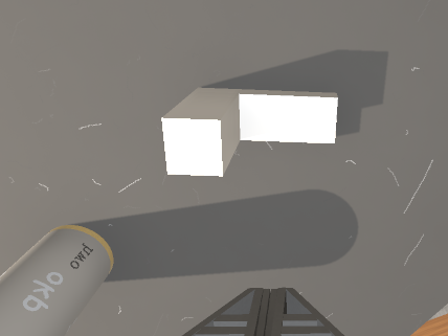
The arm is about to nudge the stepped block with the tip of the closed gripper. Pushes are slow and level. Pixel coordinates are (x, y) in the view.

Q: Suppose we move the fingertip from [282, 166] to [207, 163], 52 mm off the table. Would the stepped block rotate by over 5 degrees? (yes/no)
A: yes
